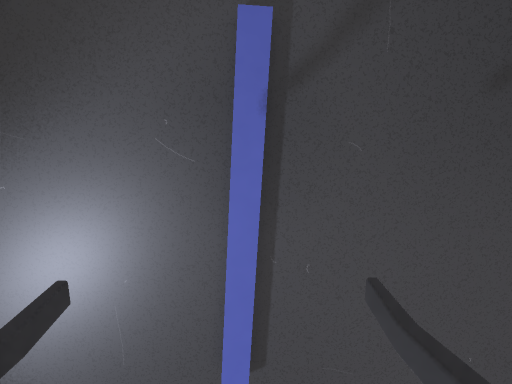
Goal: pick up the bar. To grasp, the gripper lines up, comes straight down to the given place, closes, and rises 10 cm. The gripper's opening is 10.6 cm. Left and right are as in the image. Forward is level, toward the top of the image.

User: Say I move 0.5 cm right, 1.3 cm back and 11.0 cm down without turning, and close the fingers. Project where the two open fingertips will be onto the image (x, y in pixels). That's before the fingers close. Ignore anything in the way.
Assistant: [157, 225] and [319, 224]

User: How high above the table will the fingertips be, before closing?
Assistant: 1.6 cm

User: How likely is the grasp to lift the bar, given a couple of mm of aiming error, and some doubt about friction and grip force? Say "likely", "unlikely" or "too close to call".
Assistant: likely

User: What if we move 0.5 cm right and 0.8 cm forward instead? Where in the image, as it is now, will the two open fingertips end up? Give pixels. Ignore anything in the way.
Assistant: [79, 273] and [379, 270]

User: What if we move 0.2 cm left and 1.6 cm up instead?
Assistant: [38, 318] and [373, 314]
